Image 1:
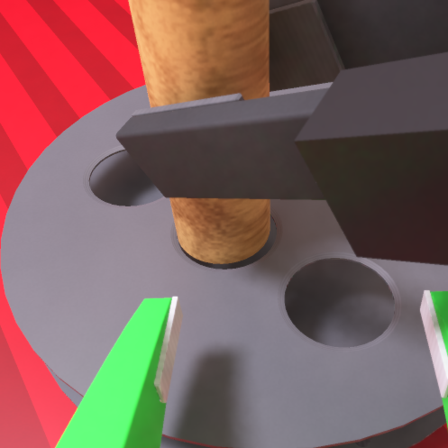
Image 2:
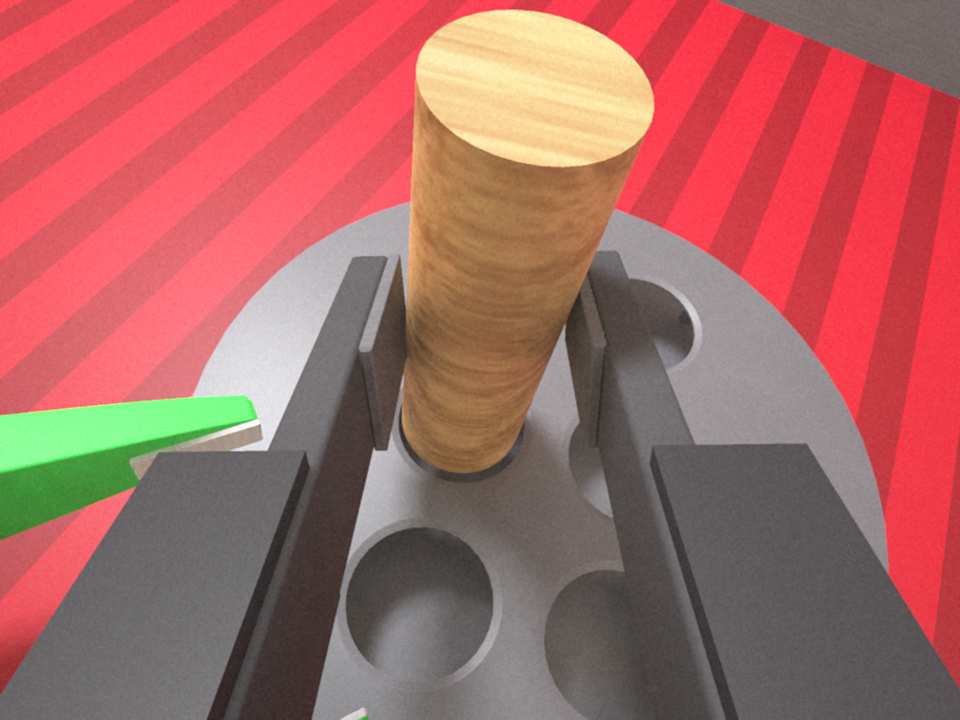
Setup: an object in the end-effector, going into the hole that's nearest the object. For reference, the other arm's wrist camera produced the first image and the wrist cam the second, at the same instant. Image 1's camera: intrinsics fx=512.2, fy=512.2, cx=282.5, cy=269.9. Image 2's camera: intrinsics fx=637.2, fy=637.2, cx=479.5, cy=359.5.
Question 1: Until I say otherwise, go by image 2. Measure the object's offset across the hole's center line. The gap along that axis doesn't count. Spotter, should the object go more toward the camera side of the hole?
Yes
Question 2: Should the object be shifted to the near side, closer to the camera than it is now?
Yes
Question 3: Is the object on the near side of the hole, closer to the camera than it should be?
No
